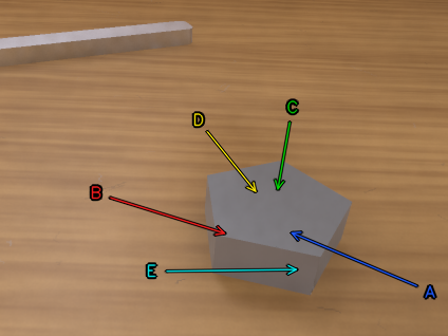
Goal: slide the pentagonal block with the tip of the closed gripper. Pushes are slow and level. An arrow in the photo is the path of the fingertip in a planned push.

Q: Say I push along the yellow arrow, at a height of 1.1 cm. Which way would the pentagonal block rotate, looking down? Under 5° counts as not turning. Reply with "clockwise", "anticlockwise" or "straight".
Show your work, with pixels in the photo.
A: The push goes from [207, 131] to [255, 191].
In the photo, it goes mostly down.
The center of mass is at [271, 221]. Projected to the push's height, it's at [272, 212].
The push's line passes through the center of mass.
Pushing down, through the center of mass, slides it with almost no turn.
Answer: straight
